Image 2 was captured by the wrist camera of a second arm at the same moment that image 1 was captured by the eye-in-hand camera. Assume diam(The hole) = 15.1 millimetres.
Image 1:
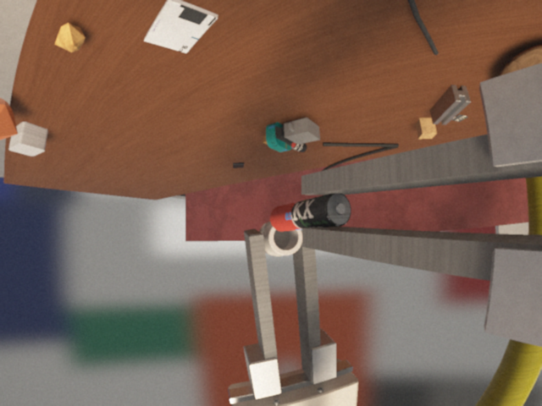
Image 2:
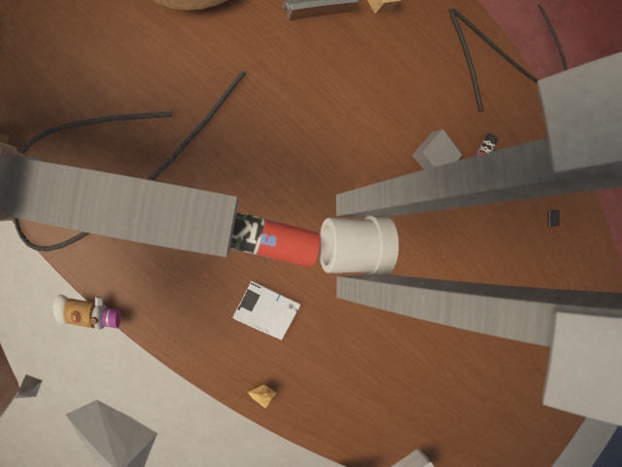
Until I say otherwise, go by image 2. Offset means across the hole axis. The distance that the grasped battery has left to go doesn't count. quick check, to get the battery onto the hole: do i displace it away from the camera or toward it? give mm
toward the camera, 11.0 mm
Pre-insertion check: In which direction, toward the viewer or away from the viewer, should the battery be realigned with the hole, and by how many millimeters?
Toward the viewer, 11.0 mm
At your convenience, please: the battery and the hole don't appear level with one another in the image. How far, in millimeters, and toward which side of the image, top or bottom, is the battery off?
Toward the bottom, 1.9 mm
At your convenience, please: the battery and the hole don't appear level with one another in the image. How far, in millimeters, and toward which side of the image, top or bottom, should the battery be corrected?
Toward the top, 1.9 mm
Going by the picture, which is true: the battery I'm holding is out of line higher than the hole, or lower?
lower
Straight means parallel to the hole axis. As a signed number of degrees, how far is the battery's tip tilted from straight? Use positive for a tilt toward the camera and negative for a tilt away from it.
-1.6°
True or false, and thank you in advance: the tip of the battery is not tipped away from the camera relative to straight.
False
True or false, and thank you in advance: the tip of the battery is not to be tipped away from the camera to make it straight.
True
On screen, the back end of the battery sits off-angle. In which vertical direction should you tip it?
Down
